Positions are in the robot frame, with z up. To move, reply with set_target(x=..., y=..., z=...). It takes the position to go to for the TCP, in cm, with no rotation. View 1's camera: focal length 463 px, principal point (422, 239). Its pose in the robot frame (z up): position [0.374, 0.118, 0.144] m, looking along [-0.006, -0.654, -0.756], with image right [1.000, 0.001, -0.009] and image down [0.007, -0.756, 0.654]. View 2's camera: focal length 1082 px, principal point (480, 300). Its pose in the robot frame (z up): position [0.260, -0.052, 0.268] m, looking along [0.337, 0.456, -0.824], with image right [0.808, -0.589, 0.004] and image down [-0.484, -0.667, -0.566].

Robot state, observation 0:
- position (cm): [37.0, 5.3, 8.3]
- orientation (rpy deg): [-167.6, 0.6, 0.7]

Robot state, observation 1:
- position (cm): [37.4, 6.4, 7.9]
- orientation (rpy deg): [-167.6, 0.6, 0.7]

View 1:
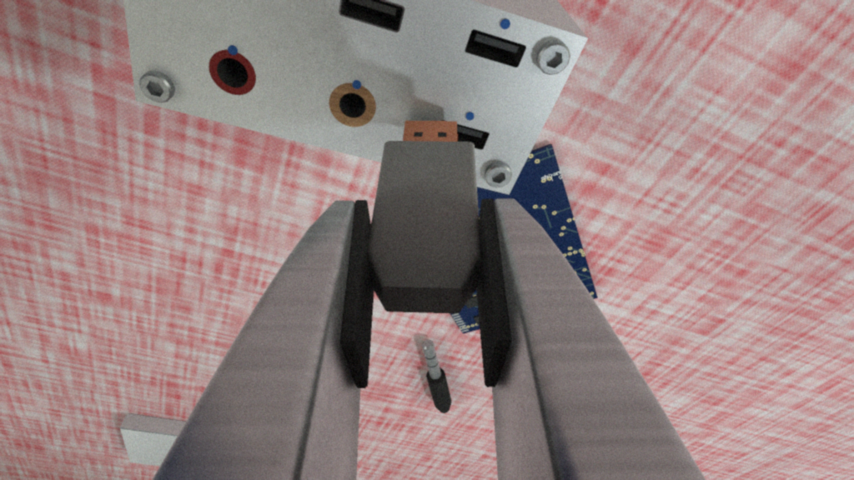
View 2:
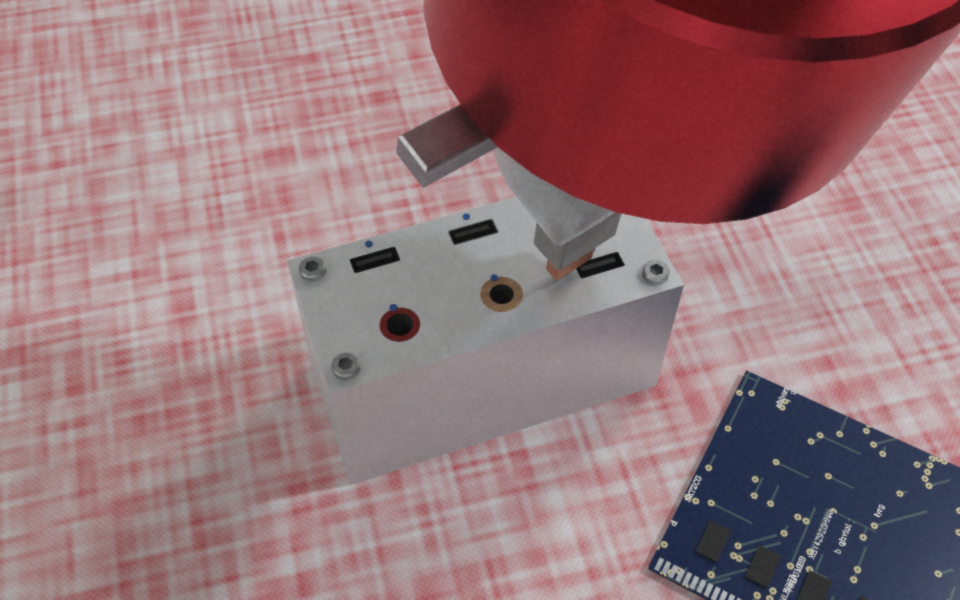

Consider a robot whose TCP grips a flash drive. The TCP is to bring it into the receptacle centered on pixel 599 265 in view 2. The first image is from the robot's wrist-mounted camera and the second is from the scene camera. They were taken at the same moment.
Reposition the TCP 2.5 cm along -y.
set_target(x=37.4, y=3.9, z=7.9)
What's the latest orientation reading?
[-167.6, 0.6, 0.7]
